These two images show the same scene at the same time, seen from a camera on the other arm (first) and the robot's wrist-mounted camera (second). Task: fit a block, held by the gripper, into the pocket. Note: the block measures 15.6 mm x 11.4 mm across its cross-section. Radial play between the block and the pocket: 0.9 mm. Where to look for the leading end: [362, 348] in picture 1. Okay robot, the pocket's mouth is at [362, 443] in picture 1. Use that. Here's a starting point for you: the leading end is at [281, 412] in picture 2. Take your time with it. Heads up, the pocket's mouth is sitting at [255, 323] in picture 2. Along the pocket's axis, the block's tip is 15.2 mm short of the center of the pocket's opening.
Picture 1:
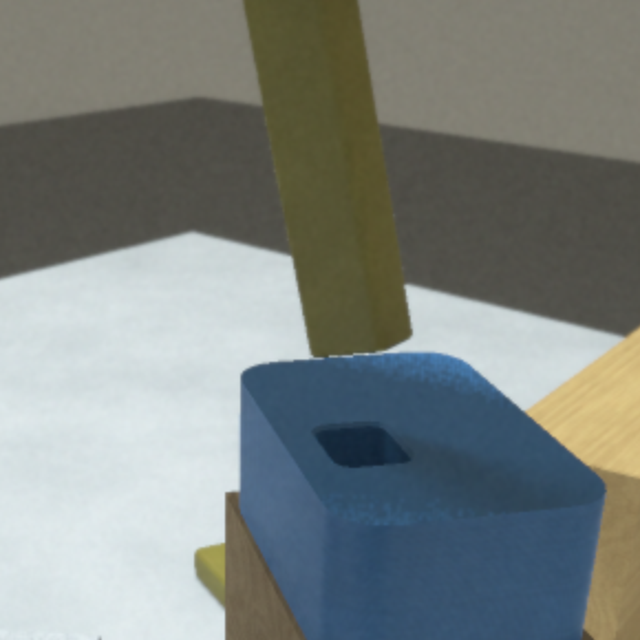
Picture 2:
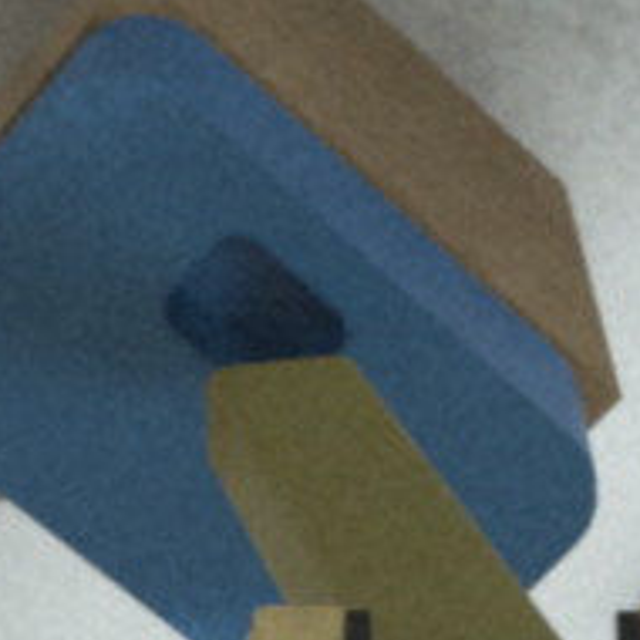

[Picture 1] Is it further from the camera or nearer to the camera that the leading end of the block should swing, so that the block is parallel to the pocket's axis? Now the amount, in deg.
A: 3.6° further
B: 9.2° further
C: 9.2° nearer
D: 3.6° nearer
B

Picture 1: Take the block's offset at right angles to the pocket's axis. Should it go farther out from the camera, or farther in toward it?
Farther in toward the camera, 5 mm.

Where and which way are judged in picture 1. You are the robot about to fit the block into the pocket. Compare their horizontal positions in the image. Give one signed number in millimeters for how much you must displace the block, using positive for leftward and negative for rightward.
-1 mm

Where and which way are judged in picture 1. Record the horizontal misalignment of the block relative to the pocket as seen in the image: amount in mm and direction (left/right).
1 mm left

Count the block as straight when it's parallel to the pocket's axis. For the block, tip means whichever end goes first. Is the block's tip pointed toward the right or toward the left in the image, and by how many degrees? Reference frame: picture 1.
Toward the right, 13.2°

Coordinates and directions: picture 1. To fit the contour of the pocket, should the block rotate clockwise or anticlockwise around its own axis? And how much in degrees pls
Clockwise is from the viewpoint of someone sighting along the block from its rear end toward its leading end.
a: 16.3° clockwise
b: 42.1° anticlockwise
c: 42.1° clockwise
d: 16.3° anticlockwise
c
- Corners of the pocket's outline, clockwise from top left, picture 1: [311, 427], [381, 421], [416, 460], [340, 467]
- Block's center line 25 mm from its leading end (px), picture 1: [335, 197]
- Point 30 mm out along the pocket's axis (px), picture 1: [372, 269]
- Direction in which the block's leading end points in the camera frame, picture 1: [0.20, 0.93, 0.31]
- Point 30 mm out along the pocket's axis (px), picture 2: [239, 426]
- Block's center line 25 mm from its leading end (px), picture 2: [346, 513]
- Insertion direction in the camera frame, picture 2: [0.00, -0.45, 0.89]
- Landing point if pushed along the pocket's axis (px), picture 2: [287, 361]
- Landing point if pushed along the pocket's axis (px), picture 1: [357, 431]

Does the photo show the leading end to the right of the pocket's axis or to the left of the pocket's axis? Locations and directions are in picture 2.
Right

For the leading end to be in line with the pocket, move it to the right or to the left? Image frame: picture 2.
Left
